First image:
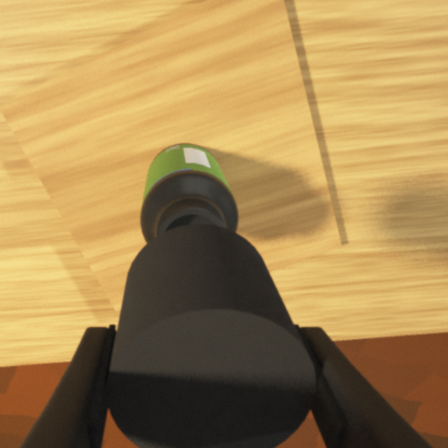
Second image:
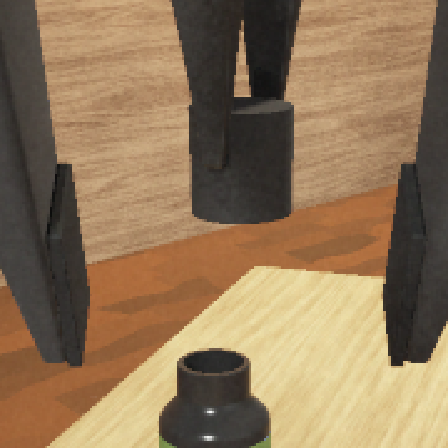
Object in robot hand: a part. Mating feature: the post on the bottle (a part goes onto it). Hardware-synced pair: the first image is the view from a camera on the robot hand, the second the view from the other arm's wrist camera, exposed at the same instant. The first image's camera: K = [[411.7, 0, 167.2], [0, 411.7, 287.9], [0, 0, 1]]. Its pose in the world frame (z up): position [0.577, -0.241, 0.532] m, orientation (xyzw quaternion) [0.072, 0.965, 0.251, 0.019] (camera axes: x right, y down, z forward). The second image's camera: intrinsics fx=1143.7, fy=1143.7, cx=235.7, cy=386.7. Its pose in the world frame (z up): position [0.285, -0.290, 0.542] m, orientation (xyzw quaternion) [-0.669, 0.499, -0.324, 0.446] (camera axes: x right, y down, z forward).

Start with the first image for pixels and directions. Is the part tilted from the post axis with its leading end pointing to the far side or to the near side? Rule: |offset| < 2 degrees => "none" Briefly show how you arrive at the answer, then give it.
Leading end at (197, 291)
20 mm back along its center line: (205, 357)
If it were straight, that would be at (205, 357)
The difference has a component of 0.0 px to the far side
At about 5.27 px/mm, that's 0.0 / 5.27 = 0.0 mm
Its back end leans asin(0.0 / 20) = 0° that way
=> none

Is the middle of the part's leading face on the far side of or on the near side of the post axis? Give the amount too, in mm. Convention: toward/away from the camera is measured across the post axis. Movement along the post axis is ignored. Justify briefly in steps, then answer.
The first image: leading end at (197, 291), post at (192, 242)
The second image: leading end at (241, 211), post at (213, 361)
Let g be the gap along the axis, d the offset away from the first image's camera, and s the offset to the right in the first image
s ≈ -0.3 mm
In the first image it looks 9.3 mm out along the axis: 0.39 g + 0.92 d = 9.3
In the second image it looks 40.7 mm out along the axis: 0.93 g + 0.12 d - 0.35 s = 40.7
Solving: g = 44.8 mm, d = -8.9 mm
=> Near side, 8.9 mm

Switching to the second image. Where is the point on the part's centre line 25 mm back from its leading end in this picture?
(240, 118)

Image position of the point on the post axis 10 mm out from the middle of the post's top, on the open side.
(212, 329)

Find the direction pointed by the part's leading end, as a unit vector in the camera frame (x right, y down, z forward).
[0.01, 0.92, 0.39]

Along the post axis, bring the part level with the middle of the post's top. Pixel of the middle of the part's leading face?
(243, 364)

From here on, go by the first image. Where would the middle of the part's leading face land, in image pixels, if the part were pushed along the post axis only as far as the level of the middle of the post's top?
(187, 214)

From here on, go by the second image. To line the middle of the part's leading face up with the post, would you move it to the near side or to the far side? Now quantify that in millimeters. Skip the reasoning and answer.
Far side, 2.4 mm

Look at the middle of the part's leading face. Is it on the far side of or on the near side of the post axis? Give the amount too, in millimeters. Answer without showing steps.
Near side, 2.4 mm
